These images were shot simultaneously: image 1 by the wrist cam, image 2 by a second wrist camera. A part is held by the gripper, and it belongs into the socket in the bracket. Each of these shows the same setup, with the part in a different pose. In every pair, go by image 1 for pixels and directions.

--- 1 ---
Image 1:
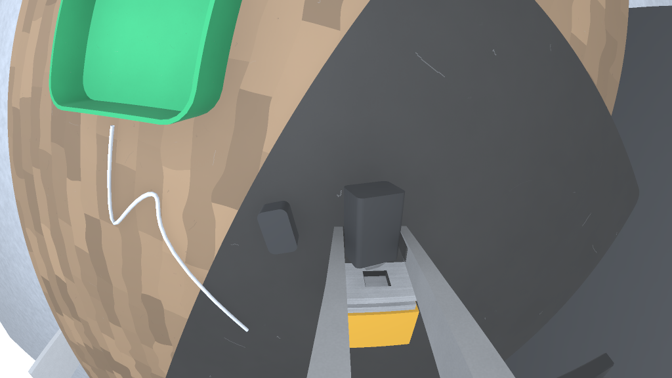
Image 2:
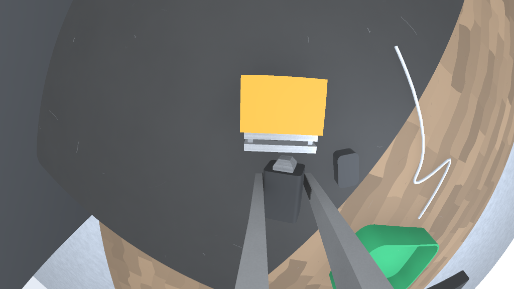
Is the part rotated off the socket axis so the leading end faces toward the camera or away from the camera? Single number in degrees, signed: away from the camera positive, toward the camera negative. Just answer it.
-1
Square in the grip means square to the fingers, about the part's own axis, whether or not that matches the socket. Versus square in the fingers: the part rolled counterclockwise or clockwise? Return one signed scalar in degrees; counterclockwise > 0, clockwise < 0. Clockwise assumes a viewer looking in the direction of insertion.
+20
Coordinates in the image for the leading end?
[369, 265]
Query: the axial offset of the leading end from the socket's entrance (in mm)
10.0 mm

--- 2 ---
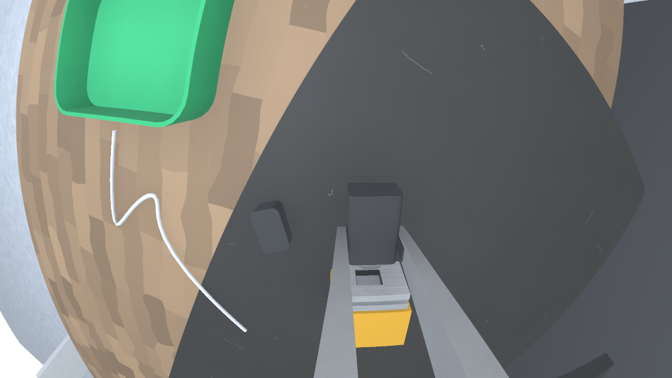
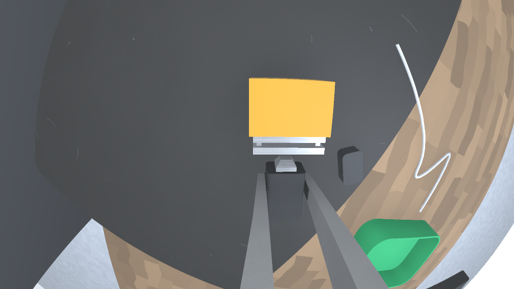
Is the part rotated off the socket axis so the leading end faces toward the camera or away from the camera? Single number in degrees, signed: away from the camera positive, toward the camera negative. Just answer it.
0
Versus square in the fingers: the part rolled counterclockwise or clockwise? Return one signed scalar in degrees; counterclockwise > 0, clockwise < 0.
0
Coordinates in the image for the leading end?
[369, 265]
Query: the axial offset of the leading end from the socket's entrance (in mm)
9.0 mm
